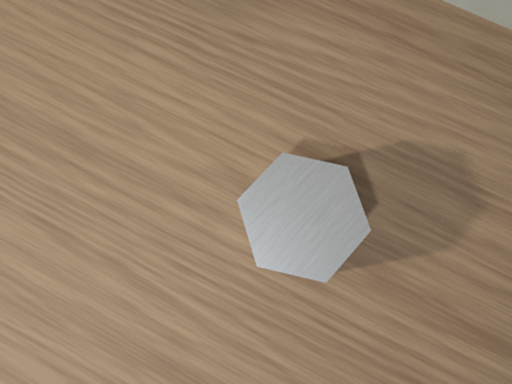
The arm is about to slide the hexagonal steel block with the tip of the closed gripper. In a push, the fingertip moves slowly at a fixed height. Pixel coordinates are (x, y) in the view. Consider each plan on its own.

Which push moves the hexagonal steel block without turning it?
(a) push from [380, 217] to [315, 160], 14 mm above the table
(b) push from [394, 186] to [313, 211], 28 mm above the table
(b)

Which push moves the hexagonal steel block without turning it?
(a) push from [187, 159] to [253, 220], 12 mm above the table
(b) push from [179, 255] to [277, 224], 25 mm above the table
(b)

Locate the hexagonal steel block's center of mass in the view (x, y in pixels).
[298, 219]

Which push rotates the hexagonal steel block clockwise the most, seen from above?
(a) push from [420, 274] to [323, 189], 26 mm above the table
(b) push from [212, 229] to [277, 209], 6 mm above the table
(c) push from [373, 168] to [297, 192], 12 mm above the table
(b)
